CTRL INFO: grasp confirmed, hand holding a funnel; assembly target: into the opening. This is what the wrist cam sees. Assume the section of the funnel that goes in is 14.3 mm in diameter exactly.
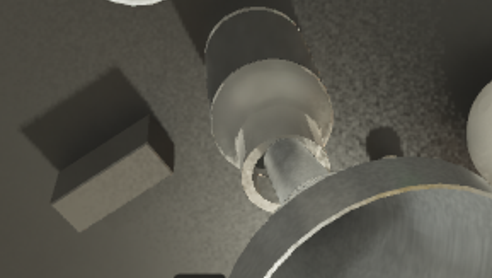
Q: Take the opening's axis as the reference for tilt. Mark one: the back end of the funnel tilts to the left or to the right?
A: right
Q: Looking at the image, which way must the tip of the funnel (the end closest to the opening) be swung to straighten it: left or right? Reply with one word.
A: right
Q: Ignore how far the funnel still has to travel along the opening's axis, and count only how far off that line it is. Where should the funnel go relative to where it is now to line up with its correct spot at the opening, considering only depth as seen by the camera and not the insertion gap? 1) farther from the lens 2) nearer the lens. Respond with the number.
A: 1
